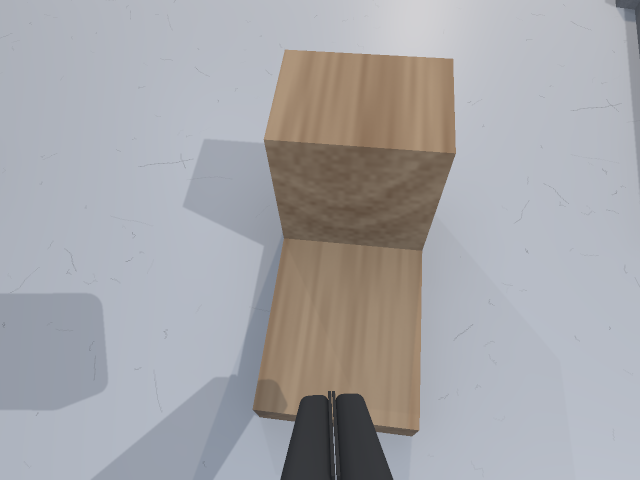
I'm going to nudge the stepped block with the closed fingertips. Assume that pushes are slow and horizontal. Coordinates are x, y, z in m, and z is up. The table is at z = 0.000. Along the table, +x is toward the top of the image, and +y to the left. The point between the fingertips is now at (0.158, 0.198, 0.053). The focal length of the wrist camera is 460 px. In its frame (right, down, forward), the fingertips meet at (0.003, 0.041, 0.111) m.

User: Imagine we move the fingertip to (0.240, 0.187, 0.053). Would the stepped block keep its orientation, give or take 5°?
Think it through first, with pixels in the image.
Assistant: The push goes from (332, 408) to (362, 145).
In the image, it goes mostly up.
The center of mass is at (354, 215). Projected to the push's height, it's at (356, 175).
The push's line passes through the center of mass.
Pushing up, through the center of mass, slides it with almost no turn.
Answer: Yes

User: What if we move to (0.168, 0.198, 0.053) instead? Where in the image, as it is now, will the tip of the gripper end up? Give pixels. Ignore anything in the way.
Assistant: (331, 366)

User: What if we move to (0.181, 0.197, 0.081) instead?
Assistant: (337, 271)

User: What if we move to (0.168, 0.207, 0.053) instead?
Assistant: (298, 366)
